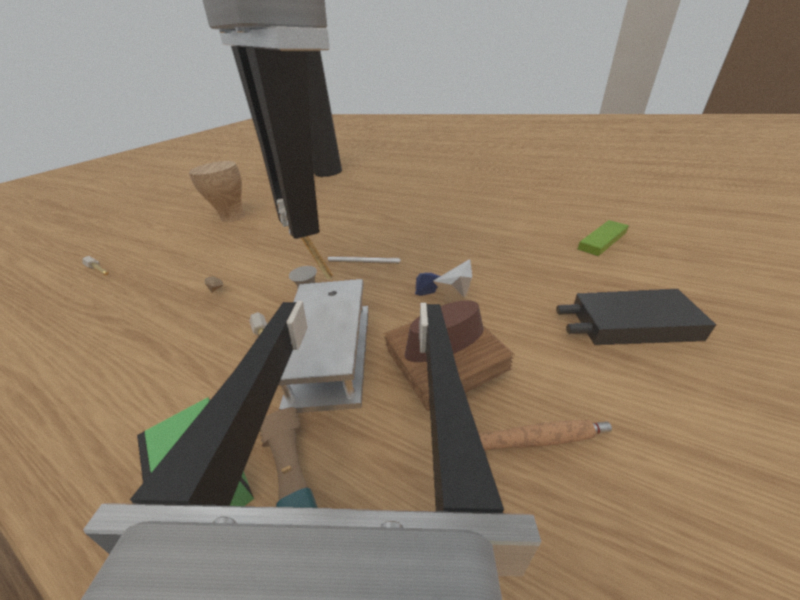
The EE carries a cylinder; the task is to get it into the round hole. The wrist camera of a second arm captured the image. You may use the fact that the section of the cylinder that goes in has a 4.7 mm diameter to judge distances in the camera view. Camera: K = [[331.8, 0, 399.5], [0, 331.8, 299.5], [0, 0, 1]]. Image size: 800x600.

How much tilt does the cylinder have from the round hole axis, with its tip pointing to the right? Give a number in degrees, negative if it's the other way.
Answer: +16
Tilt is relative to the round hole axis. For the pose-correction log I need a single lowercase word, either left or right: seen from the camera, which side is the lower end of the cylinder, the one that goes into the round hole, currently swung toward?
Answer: right
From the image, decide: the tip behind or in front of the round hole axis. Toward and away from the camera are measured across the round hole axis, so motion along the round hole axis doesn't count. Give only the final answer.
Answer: behind
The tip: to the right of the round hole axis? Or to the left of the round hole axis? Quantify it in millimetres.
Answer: right, 1 mm
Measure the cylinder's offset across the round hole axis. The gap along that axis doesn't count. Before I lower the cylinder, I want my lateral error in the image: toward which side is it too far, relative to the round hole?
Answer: The right.
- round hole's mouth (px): (332, 293)
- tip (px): (330, 277)
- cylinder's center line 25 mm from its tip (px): (310, 246)
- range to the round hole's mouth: 22.5 cm
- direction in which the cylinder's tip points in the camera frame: [0.36, 0.72, 0.60]
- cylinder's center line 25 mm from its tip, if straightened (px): (321, 243)
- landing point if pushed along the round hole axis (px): (333, 291)
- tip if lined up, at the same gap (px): (328, 279)
